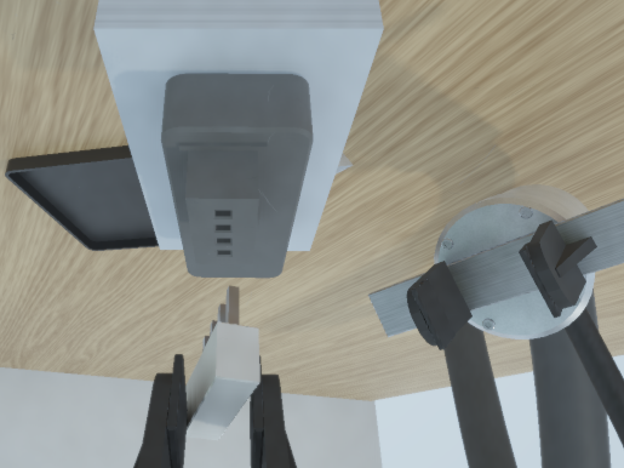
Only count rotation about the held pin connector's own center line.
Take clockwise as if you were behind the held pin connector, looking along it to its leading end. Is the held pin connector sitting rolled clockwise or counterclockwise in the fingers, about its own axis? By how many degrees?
Clockwise, 15 degrees

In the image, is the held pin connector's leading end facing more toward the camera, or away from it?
Away

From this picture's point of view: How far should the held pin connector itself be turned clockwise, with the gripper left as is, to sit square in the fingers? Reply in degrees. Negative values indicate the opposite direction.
-15
